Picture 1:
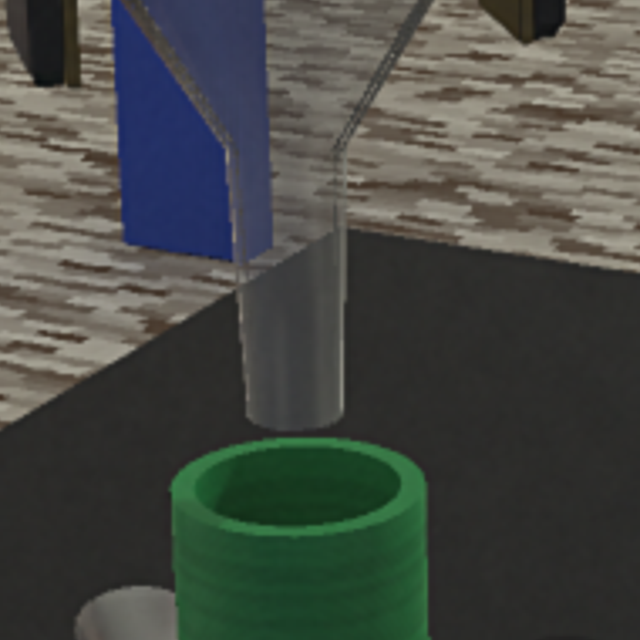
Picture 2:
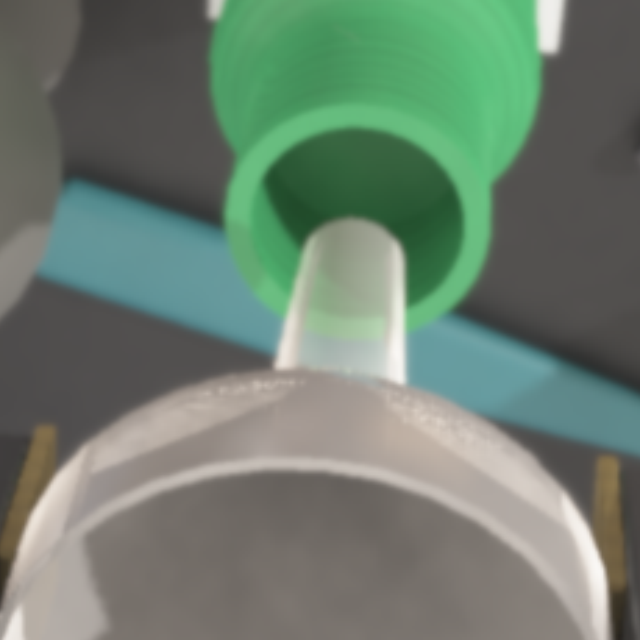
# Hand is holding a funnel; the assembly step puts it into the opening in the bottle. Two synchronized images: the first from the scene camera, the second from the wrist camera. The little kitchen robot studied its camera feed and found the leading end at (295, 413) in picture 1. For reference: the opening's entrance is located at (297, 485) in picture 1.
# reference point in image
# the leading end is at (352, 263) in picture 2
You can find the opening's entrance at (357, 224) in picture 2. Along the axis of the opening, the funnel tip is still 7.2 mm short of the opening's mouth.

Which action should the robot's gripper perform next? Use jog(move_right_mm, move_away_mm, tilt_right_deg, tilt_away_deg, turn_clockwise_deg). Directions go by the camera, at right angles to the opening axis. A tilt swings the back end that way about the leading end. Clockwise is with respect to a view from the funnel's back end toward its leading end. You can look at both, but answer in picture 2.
jog(0.0, 0.0, 0, 0, 0)
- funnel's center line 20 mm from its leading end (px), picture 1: (288, 207)
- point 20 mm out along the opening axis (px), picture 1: (290, 282)
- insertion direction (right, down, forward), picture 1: [0.04, 0.94, 0.35]
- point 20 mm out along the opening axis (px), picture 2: (343, 340)
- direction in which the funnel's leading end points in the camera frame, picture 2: [0.02, -0.35, 0.94]
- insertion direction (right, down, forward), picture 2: [0.02, -0.35, 0.94]
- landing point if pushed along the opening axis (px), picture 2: (357, 224)
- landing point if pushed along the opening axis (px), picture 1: (297, 485)
